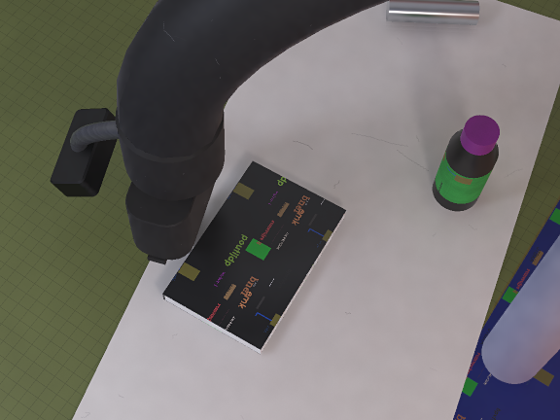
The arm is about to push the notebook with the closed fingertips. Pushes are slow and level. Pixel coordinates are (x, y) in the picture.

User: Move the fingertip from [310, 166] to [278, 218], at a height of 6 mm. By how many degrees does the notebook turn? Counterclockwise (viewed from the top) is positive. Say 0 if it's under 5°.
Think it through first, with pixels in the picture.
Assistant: In the picture, it goes mostly down.
The center of mass is at [256, 253].
The push's line passes through the center of mass.
Pushing down, through the center of mass, slides it with almost no turn.
Answer: 0
